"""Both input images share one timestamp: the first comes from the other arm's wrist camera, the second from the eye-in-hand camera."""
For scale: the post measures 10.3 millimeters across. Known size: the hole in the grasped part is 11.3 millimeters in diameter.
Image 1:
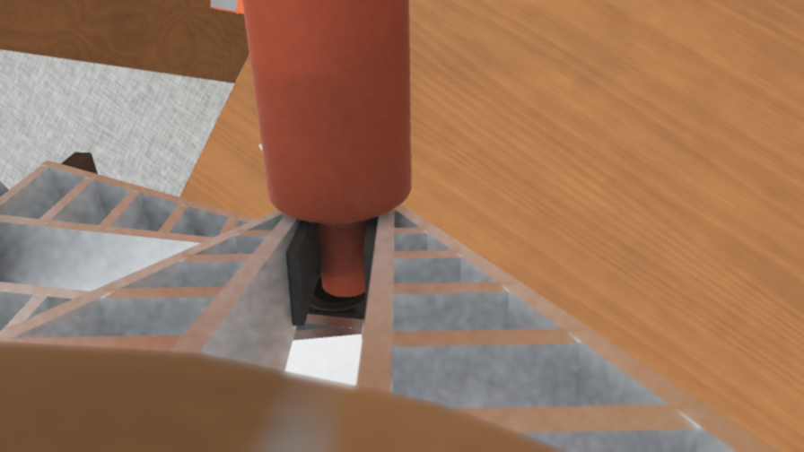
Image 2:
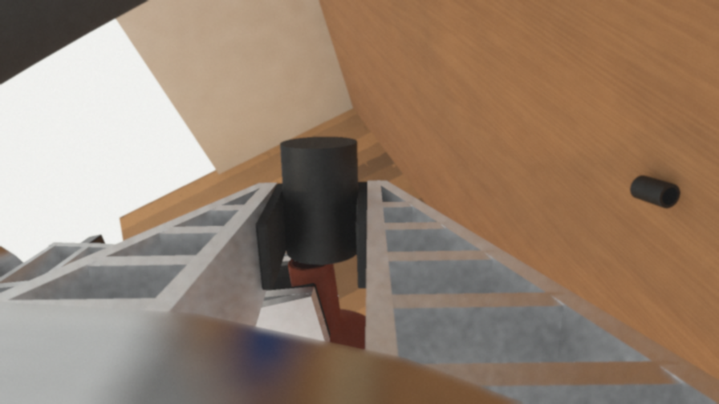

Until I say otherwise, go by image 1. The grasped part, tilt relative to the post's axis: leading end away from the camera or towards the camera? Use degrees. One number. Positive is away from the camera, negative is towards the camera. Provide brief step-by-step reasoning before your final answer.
Leading end at (338, 285)
10 mm back along its center line: (344, 321)
If it were straight, that would be at (341, 323)
The difference has a component of 2.3 px away from the camera
At about 2.64 px/mm, that's 2.3 / 2.64 = 0.9 mm
Its back end leans asin(0.9 / 10) = 5° that way, so its leading end points towards the camera
Answer: -5
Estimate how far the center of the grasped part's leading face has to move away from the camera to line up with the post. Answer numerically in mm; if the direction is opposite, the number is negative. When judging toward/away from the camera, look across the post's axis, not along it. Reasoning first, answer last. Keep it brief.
Image 1: leading end at (338, 285), post at (347, 283)
Image 2: leading end at (323, 251), post at (310, 259)
Let g be the gap along the axis, d the offset away from image 1's camera, and s the offset to the right in image 1
s ≈ -1.8 mm
In image 1 it looks 0.3 mm out along the axis: 0.85 g - 0.53 d = 0.3
In image 2 it looks 3.1 mm across the axis (right is positive): 0.94 d + 0.34 s = 3.1
Solving: g = 2.8 mm, d = 3.9 mm
Answer: -3.9
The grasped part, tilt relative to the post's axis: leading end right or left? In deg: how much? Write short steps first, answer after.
Leading end at (338, 285)
10 mm back along its center line: (344, 321)
If it were straight, that would be at (341, 323)
The difference has a component of 3.2 px right
At about 4.51 px/mm, that's 3.2 / 4.51 = 0.7 mm
Its back end leans asin(0.7 / 10) = 4° that way, so its leading end points left
Answer: 4° left
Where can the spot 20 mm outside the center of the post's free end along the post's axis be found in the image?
(352, 360)
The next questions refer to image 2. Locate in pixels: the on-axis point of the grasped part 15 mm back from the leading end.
(320, 185)
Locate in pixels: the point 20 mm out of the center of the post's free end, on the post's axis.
(296, 175)
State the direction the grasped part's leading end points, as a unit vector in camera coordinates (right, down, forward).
[0.02, 0.96, 0.27]
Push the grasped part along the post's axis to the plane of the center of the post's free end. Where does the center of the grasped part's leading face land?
(324, 262)
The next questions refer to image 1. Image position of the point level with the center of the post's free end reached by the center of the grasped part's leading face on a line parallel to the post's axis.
(338, 274)
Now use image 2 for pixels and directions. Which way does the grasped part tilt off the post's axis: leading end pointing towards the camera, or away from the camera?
Towards
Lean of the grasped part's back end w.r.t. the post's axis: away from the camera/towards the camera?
Away
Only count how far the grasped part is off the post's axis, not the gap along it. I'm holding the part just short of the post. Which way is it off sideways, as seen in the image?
Right.
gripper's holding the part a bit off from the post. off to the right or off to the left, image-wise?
to the right
